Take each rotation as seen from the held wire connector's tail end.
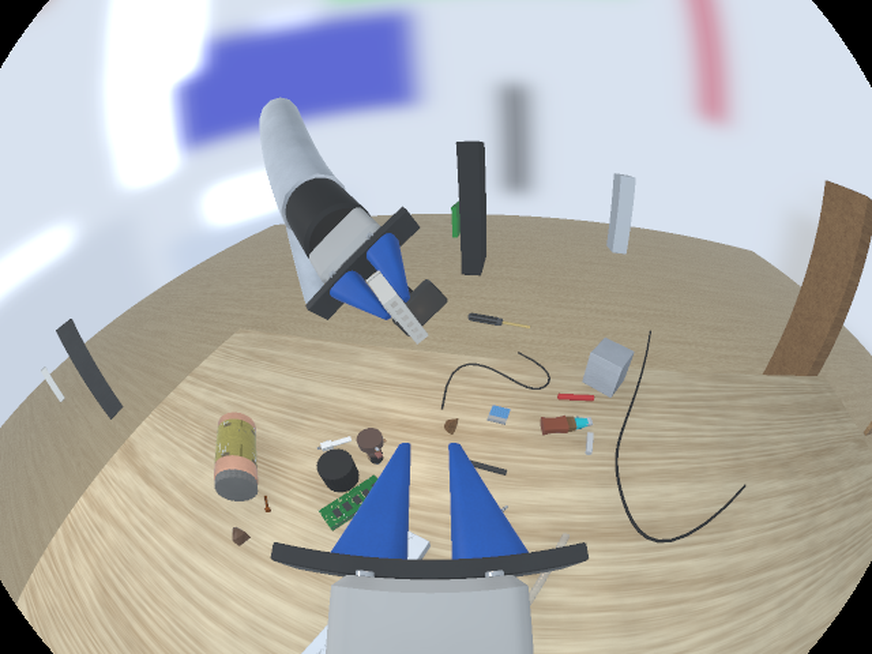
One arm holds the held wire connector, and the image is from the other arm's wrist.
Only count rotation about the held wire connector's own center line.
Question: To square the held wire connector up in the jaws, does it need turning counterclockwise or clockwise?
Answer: clockwise
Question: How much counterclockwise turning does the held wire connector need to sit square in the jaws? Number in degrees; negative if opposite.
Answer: -8.5
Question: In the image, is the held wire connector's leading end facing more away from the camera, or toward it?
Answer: toward
